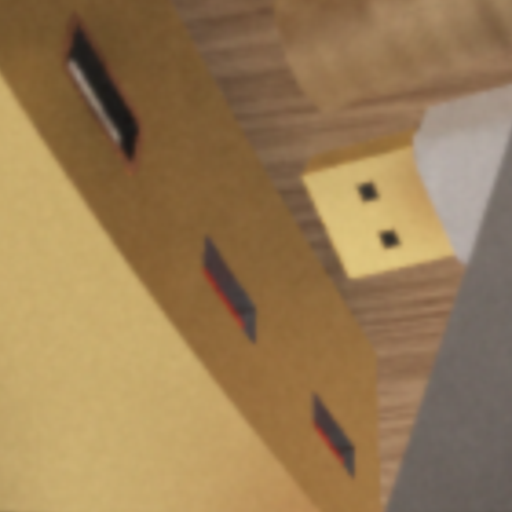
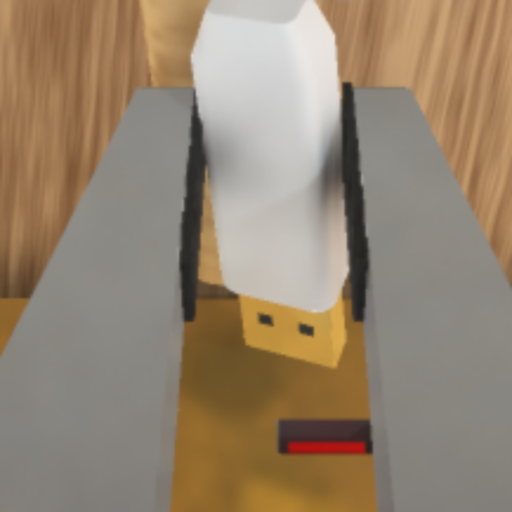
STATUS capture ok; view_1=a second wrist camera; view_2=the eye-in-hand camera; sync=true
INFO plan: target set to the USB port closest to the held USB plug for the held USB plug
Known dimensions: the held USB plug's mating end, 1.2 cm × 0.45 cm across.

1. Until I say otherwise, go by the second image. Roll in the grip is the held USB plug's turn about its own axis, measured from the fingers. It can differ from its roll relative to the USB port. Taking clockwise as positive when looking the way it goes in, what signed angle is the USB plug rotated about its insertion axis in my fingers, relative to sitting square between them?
21°
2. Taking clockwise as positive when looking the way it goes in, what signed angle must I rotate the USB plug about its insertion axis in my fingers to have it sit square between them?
-21°
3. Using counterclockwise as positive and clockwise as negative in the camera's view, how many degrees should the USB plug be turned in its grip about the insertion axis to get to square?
+21°
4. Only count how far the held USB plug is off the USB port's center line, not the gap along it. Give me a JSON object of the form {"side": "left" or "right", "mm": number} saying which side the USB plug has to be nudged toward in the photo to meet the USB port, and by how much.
{"side": "right", "mm": 4.1}
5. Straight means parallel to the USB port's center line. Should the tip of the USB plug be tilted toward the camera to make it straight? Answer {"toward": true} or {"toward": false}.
{"toward": true}
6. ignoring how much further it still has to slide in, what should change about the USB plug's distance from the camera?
make it closer
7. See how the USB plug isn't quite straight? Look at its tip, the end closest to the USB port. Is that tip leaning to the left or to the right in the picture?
Right
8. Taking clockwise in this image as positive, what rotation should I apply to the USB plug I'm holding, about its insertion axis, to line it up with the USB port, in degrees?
-21°
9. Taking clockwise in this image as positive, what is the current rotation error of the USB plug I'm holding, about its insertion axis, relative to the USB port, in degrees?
+21°
